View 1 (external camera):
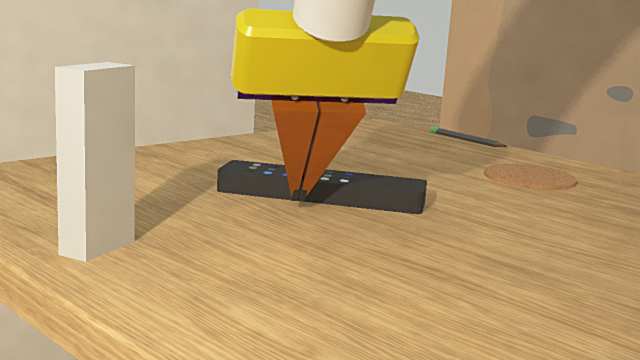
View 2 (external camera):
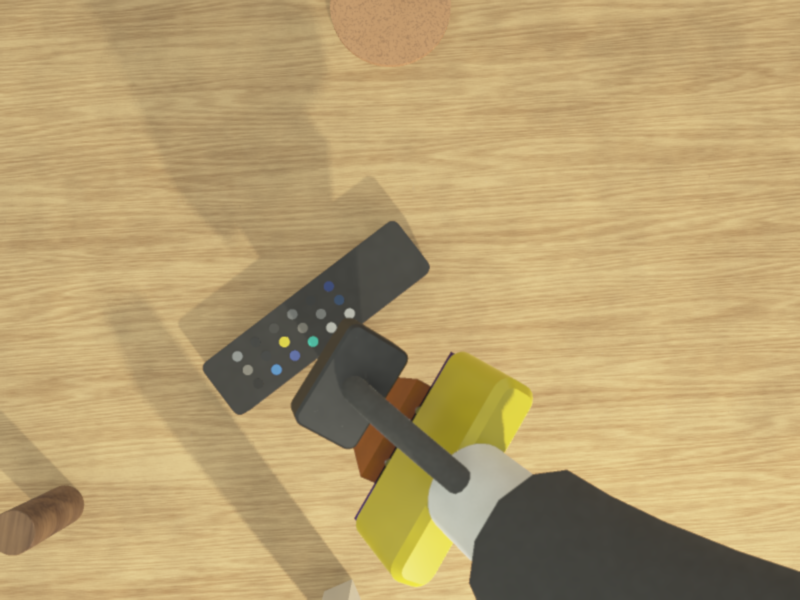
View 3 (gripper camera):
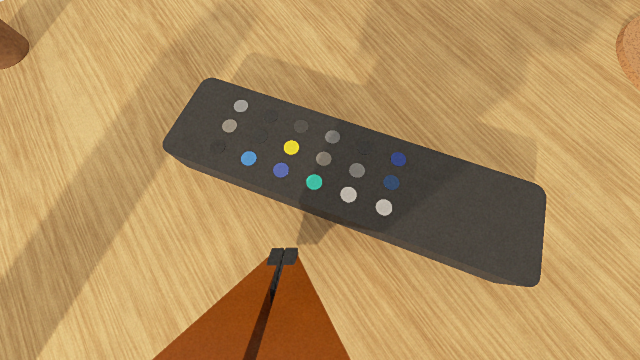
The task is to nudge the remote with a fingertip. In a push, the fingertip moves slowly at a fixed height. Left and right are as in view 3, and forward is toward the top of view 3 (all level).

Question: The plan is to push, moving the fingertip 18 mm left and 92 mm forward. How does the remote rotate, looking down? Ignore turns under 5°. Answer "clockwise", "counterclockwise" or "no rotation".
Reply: clockwise

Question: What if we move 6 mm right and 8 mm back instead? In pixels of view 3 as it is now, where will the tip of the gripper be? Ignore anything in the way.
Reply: (299, 285)
